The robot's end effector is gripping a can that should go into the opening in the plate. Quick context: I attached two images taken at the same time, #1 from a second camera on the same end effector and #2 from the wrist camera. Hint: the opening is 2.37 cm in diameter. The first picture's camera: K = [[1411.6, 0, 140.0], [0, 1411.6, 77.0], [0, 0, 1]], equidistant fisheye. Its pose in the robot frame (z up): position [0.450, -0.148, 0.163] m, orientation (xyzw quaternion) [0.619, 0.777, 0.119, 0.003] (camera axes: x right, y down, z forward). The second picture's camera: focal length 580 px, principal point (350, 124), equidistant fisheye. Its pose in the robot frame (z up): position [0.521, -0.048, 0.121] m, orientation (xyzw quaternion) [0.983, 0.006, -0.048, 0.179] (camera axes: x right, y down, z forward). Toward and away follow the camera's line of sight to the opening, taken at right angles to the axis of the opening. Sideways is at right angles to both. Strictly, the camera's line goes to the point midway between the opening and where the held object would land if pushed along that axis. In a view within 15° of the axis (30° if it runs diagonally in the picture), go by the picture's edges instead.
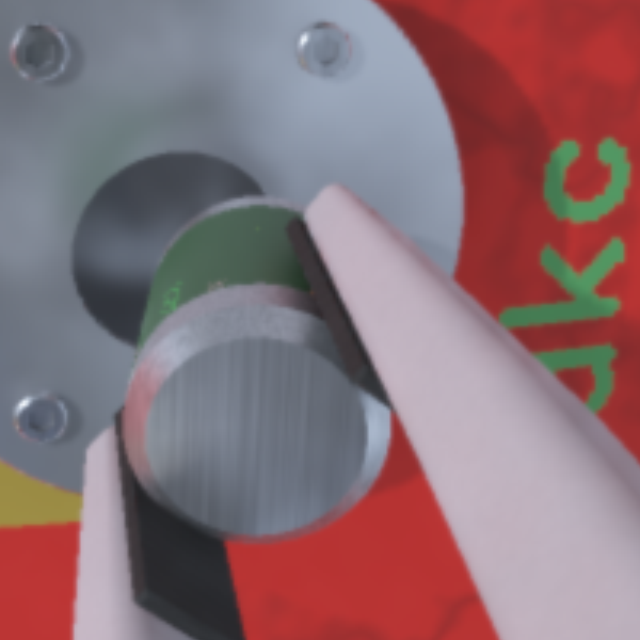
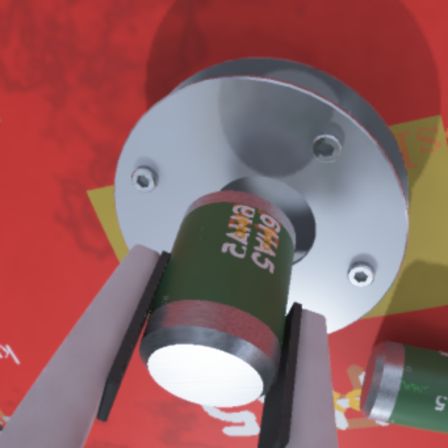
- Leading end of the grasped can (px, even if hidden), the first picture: (259, 292)
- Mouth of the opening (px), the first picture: (178, 255)
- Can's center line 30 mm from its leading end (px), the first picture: (256, 417)
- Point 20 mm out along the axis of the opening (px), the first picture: (212, 318)
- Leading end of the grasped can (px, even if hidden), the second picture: (240, 227)
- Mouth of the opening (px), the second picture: (262, 225)
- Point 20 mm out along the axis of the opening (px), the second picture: (238, 278)
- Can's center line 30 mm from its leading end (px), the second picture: (209, 355)
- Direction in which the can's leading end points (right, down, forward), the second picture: [0.03, -0.55, 0.84]
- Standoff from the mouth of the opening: 12 mm
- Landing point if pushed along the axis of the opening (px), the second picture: (255, 198)
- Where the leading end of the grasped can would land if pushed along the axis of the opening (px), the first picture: (235, 256)

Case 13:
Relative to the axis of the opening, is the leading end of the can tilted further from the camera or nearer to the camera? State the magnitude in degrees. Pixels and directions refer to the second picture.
Nearer, 9.6 degrees

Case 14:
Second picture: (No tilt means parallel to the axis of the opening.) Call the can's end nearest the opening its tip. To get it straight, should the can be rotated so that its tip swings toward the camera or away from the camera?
Away from the camera

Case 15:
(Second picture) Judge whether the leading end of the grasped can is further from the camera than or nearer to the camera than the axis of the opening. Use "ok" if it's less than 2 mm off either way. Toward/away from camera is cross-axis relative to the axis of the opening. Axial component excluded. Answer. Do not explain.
Nearer

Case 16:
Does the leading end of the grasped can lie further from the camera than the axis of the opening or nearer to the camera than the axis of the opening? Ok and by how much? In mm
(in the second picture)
Nearer, 5 mm

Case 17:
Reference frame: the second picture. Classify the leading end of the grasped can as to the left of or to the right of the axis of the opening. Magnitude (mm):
Left, 4 mm

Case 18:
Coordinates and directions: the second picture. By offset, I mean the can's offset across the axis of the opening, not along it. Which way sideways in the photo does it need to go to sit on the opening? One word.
right

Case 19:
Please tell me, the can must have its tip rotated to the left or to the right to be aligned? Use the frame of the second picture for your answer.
To the right.

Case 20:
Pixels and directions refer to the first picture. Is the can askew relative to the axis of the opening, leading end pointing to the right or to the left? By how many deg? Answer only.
Right, 11.8 degrees

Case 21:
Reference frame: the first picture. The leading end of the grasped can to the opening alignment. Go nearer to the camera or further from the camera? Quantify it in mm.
Nearer, 4 mm

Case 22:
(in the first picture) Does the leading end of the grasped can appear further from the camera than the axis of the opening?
Yes
